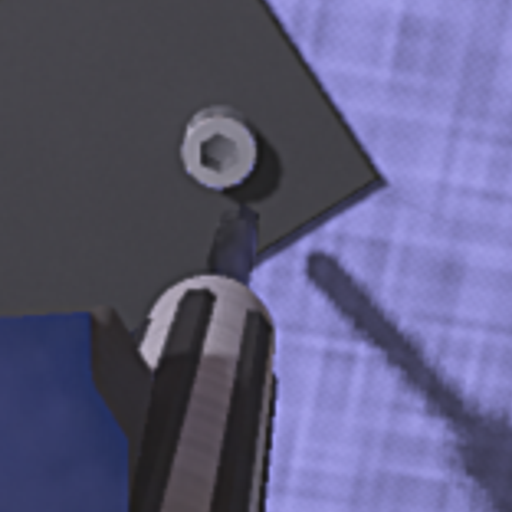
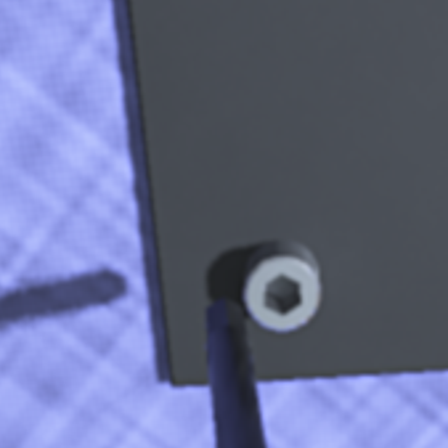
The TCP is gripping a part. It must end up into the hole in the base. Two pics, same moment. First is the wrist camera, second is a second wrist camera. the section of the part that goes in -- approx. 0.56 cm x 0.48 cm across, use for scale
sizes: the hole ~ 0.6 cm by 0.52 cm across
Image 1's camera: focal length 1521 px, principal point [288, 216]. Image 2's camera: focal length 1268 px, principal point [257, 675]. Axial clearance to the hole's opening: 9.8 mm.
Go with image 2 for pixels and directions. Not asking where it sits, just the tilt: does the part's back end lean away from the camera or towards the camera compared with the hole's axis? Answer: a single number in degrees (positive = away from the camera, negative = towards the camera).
-0.1
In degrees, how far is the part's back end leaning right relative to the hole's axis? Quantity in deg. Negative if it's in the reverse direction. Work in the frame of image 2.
4.1
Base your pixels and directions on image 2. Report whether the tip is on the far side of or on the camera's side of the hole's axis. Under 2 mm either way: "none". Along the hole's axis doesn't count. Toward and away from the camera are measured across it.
none
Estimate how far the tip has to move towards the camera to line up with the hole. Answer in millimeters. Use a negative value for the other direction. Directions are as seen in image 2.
-0.6
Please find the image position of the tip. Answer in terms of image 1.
[240, 222]
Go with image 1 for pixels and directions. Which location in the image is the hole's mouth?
[218, 153]
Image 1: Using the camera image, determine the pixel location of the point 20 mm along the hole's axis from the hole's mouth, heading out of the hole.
[213, 191]
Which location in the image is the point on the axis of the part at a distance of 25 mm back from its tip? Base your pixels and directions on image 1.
[228, 269]
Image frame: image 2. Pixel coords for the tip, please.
[224, 316]
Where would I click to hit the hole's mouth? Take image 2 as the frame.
[282, 295]
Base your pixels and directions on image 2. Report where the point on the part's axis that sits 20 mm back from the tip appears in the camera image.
[232, 380]
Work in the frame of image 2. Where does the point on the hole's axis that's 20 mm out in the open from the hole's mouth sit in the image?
[284, 353]
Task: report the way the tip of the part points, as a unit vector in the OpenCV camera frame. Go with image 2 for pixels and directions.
[-0.07, -0.60, 0.80]
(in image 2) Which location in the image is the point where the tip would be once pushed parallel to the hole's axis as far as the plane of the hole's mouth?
[225, 290]
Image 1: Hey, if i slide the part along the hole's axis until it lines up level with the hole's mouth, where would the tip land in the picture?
[242, 202]
